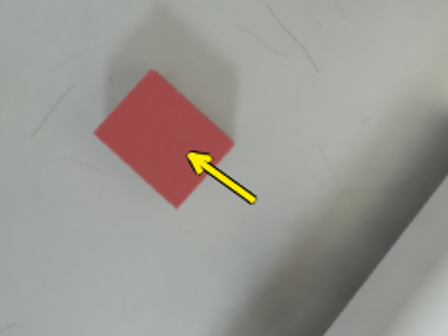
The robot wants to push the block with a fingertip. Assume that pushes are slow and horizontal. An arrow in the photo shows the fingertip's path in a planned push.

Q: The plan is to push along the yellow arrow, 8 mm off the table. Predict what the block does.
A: It slides along with almost no turn.

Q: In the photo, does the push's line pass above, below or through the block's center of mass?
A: Through it

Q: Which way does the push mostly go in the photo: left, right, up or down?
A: left
